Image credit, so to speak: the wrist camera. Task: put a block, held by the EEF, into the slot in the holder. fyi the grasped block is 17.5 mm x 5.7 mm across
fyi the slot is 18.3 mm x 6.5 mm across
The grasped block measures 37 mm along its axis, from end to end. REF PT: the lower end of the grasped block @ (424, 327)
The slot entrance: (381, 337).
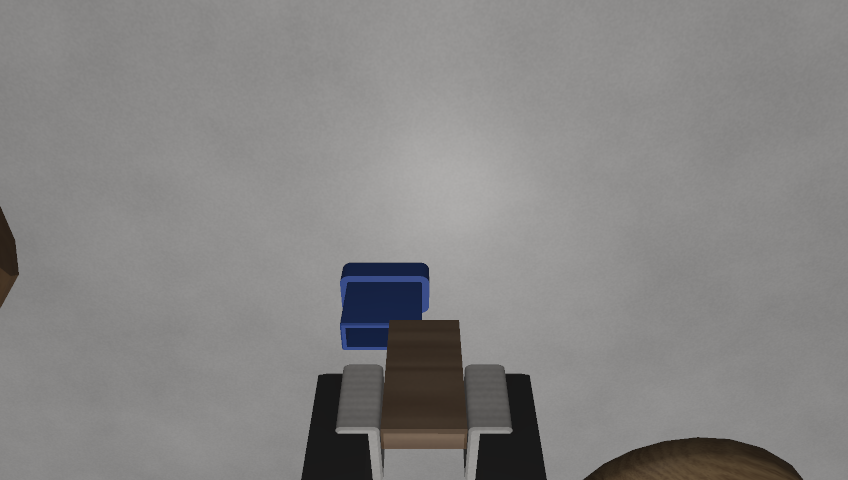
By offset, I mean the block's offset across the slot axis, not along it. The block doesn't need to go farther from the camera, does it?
Yes, it does.

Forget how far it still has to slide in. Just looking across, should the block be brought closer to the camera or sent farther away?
farther away

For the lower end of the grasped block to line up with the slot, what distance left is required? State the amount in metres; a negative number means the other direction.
0.0109

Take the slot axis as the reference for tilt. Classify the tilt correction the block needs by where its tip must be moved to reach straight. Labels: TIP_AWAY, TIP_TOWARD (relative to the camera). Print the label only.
TIP_TOWARD

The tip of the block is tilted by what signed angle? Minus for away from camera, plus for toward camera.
-2°
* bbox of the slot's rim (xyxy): [345, 328, 416, 347]
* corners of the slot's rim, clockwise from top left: (345, 328), (416, 328), (416, 347), (346, 347)
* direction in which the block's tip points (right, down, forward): [0.00, -0.51, 0.86]

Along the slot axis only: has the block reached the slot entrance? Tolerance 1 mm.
yes
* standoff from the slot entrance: 0.0003 m
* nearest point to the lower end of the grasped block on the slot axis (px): (381, 338)
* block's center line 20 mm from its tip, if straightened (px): (424, 385)
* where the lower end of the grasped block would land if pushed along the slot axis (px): (424, 326)
